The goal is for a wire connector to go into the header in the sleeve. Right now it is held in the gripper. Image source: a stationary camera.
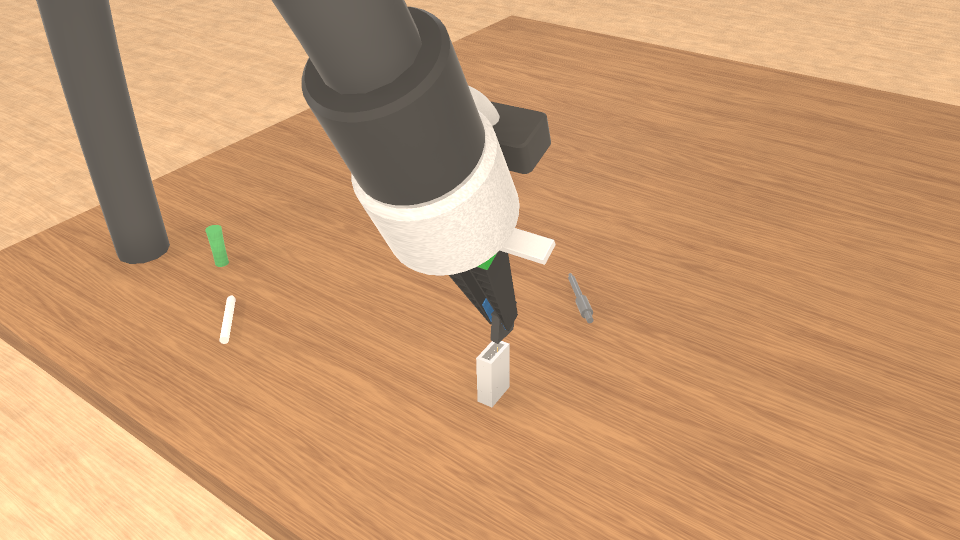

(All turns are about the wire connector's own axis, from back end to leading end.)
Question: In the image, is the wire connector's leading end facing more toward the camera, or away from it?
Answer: Away
